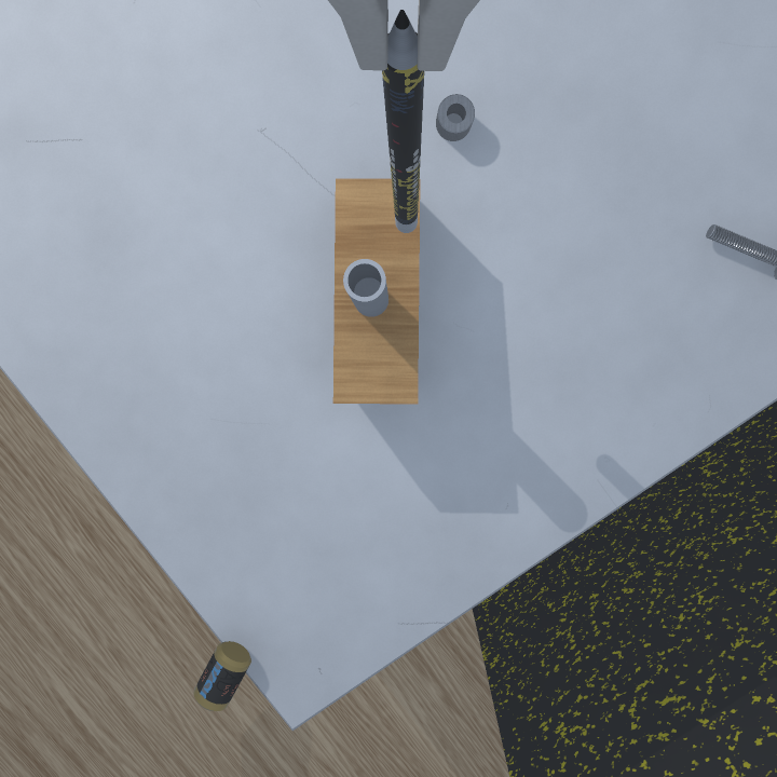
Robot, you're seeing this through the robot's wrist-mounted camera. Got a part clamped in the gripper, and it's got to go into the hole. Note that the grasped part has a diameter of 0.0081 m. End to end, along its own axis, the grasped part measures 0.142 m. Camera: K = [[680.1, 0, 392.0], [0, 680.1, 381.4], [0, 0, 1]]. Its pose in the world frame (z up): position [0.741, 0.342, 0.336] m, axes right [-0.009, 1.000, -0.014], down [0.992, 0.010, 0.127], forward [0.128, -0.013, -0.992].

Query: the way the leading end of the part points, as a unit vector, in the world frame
[0.13, 0.01, -0.99]
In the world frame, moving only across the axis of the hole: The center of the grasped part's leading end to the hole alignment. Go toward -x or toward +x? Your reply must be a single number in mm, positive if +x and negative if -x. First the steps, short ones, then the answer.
Move to the right ≈ -15.5 mm, along [-0.01, 1.00, 0.00]
Move toward the bottom of the picture ≈ 21.0 mm, along [0.99, 0.01, 0.13]
x: -15.5 × -0.01 + 21.0 × 0.99 = 20.9 mm
So: 20.9
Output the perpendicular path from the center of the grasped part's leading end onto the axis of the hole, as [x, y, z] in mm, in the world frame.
[20.9, -15.3, 2.7]
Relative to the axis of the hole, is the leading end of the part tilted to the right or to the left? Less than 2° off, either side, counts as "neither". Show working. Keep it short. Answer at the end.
Leading end at (406, 222)
50 mm back along its center line: (405, 182)
If it were straight, that would be at (407, 182)
The difference has a component of 2.2 px to the left
At about 3.39 px/mm, that's 2.2 / 3.39 = 0.6 mm
Its rear end leans asin(0.6 / 50) = 1° that way, so its leading end points to the right
So: neither
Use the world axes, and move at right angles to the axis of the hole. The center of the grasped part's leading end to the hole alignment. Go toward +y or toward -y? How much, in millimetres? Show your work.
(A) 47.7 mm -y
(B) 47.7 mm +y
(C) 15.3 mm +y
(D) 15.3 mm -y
Move to the right ≈ -15.5 mm, along [-0.01, 1.00, 0.00]
Move toward the bottom of the picture ≈ 21.0 mm, along [0.99, 0.01, 0.13]
y: -15.5 × 1.0 + 21.0 × 0.01 = -15.3 mm
So: D
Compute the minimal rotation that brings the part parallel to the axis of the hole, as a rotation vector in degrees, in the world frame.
[-1, 0, 0]
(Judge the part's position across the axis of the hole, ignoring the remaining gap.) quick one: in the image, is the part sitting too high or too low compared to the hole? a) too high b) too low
a
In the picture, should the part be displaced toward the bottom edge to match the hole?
Yes
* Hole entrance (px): (364, 280)
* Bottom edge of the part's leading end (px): (406, 231)
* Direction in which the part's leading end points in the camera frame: [0.03, 0.00, 1.00]
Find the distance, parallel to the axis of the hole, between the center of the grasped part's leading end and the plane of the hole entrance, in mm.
Hard to tell from nearly end-on: roughly 0 to 10 mm. A look from the side would help.
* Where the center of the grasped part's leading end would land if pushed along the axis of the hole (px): (406, 223)
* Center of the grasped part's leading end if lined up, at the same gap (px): (364, 279)
